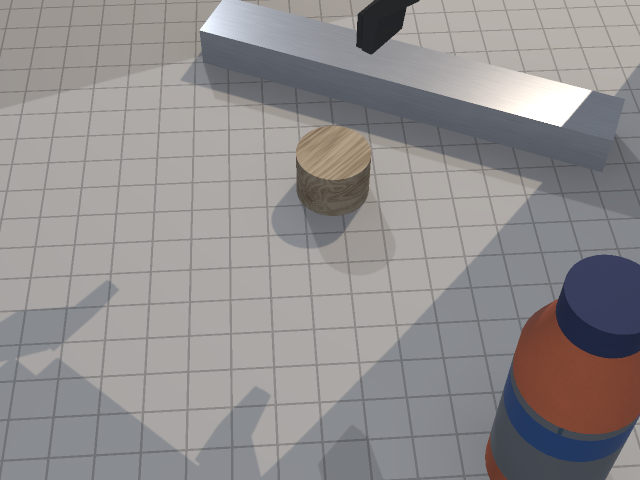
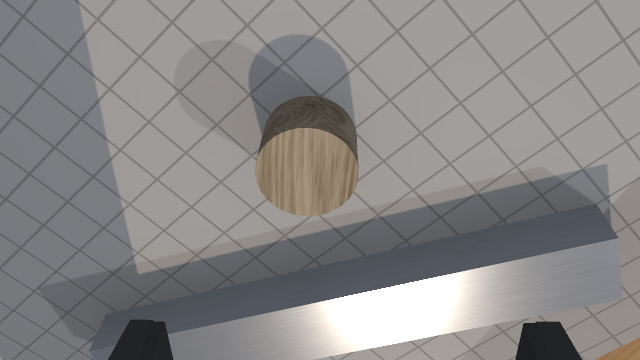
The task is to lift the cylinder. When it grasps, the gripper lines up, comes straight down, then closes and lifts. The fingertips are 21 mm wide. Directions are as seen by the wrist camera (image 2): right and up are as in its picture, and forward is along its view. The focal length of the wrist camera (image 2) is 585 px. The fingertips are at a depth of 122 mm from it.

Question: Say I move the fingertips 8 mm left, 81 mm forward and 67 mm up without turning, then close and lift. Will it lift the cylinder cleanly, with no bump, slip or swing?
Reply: No.
